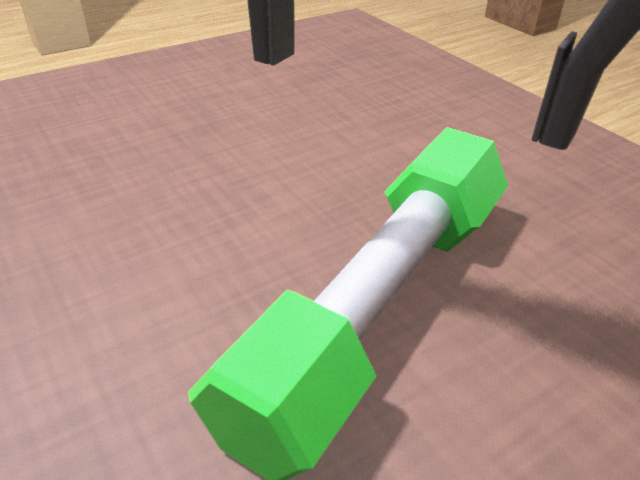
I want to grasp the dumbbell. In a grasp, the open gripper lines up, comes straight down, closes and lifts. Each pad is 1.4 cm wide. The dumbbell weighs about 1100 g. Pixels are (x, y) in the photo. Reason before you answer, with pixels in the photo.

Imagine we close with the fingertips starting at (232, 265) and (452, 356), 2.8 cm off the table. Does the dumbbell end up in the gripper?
Way in: clear.
The fingers overlap it by 0.6 cm from their tips.
They meet a corner or a slope.
That's too steep for friction to hold.
Answer: No
